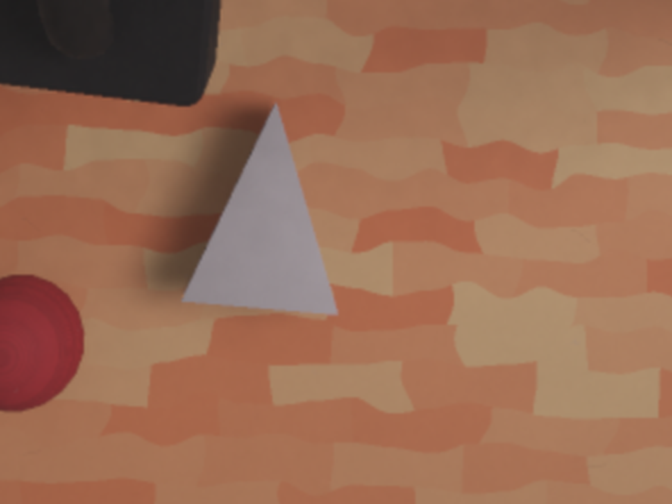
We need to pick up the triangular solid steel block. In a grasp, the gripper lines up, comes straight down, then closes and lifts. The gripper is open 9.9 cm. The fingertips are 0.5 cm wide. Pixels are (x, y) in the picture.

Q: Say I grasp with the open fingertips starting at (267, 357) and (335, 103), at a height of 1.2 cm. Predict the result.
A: It slips out of the fingers as they lift.
